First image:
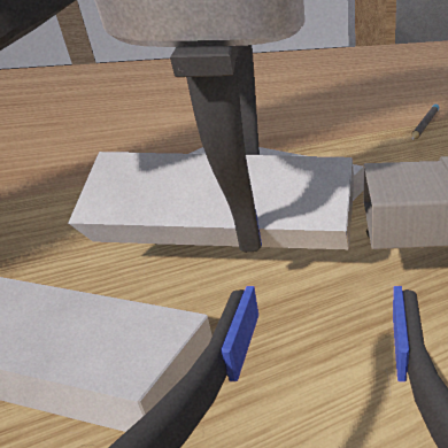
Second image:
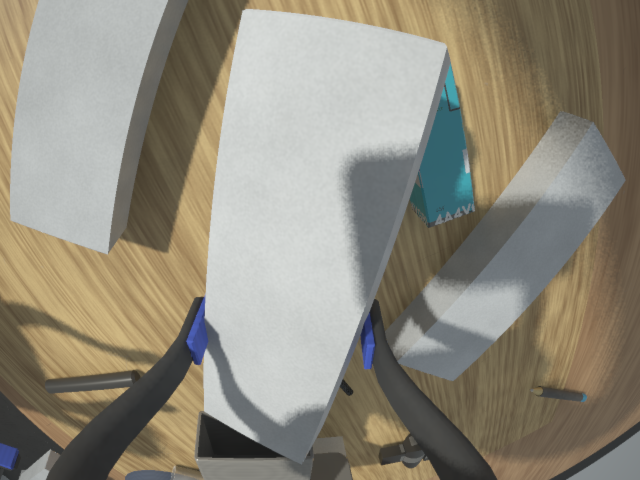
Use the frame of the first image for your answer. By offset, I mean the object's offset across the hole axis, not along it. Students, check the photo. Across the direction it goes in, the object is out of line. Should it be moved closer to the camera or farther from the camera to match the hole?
Closer
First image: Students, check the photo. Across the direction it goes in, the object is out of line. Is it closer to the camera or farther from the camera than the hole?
Farther
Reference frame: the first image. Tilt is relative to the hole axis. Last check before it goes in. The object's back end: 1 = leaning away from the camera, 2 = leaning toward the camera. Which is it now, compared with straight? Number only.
1
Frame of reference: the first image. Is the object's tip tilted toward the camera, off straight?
Yes.
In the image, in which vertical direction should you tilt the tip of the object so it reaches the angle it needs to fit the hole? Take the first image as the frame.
Up
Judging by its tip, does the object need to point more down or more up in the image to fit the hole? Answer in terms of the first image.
up
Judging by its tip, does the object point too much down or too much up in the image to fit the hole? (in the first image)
down
